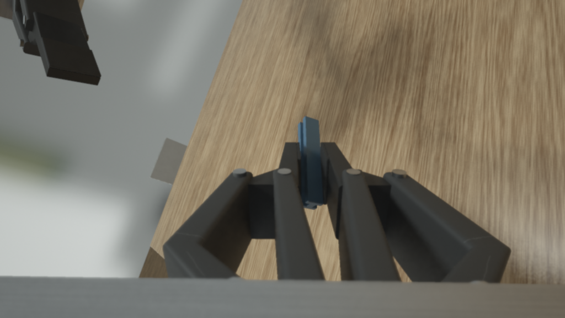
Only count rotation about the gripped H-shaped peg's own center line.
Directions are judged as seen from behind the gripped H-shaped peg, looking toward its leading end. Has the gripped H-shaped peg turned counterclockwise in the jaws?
No
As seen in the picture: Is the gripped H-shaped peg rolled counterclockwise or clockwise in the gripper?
Clockwise
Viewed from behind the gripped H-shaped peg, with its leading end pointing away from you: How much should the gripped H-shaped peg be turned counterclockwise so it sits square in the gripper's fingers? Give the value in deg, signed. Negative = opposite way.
27
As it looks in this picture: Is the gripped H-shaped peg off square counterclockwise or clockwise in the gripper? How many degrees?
Clockwise, 27°
